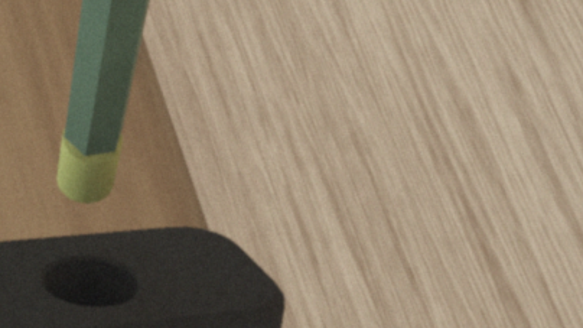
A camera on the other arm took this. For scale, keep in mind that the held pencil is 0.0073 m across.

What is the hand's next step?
Swing the held pencil's back end 3° to the left and 32° away from the viewer, pivoting on its leading end. Shift the held pencil 2 mm to the right and 11 mm toward the viewer. Then guide it straight in.

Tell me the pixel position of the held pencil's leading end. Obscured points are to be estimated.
(84, 183)

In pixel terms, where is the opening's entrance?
(91, 279)

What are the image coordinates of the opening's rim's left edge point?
(44, 275)

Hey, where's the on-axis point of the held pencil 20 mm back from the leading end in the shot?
(102, 82)

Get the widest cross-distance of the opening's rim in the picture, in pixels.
95 px

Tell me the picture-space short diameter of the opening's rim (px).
48 px

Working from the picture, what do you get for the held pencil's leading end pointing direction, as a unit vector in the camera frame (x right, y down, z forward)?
[-0.10, 0.65, 0.75]

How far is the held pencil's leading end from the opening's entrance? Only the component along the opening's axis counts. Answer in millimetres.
8 mm

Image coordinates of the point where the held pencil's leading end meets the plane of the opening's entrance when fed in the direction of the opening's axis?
(80, 236)
